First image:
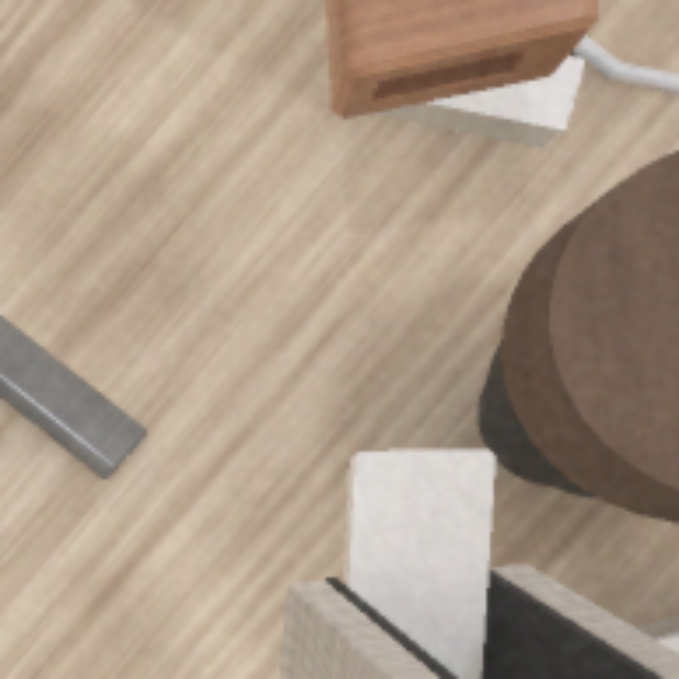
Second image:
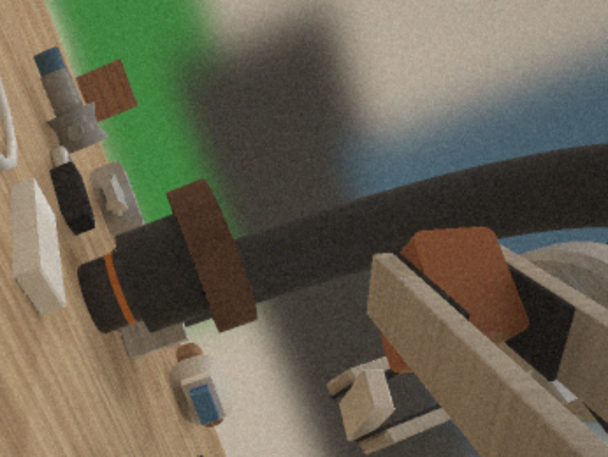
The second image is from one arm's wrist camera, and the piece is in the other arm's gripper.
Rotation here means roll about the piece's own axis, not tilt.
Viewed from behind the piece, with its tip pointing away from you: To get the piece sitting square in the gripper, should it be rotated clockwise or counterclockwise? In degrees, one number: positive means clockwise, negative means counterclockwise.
19
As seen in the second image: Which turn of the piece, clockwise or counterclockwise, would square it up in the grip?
Counterclockwise
